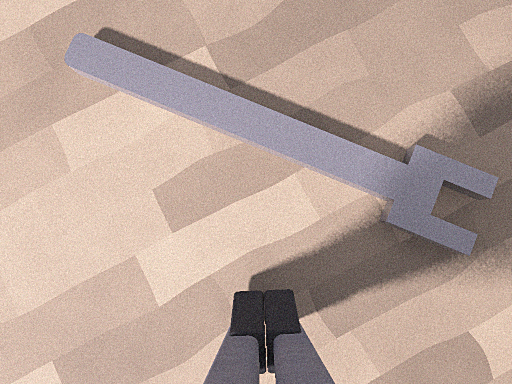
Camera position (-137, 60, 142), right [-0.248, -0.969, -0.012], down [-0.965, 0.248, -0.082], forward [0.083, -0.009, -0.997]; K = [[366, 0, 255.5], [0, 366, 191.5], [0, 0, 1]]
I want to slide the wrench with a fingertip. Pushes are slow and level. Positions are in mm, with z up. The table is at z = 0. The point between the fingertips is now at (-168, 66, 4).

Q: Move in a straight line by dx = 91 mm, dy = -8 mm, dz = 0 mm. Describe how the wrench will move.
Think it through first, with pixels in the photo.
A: The push goes from (264, 308) to (226, 71).
In the photo, it goes mostly up.
The center of mass is at (289, 139).
The push's line passes left of the center of mass.
Pushing up, left of the center of mass, turns it clockwise.
Answer: It slides, and turns clockwise by about 20° (seen from above).

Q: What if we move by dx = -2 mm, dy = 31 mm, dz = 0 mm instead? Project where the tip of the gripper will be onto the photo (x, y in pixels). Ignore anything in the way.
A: (184, 334)
